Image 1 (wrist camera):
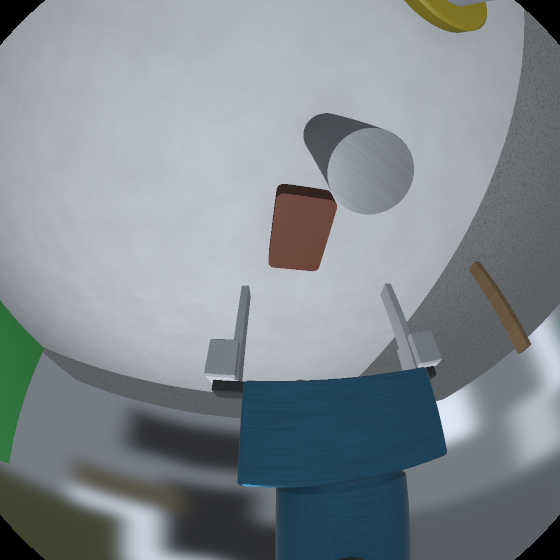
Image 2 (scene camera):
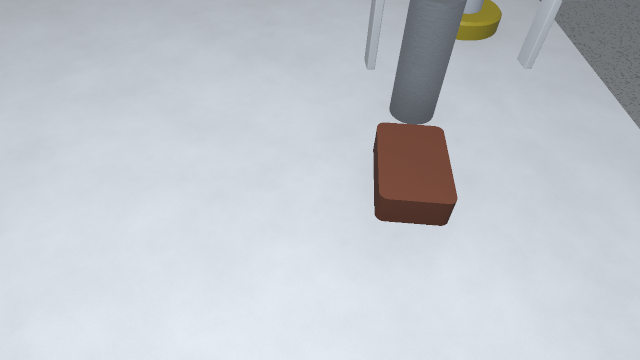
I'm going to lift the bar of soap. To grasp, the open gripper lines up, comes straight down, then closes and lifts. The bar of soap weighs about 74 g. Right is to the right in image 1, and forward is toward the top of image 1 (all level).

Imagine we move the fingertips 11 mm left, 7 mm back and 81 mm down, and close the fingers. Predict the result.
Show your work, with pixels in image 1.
Open fingertips: (247, 232) and (342, 231)
Their height above the table: 13 mm
Way in: clear.
The fingers overlap it by 10 mm from their tips.
Width at the pads: 52 mm
Once gripped, the pads press on it about 5° from head-on.
Weight: about 74 g
Center of mass: (299, 230), 0 mm horizontally from the middle of where it's gripped
The pads can hold that.
Answer: It's held firmly, and lifts cleanly.

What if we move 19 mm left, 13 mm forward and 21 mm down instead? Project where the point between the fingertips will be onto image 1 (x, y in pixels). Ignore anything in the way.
(289, 254)

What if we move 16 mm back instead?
(316, 306)
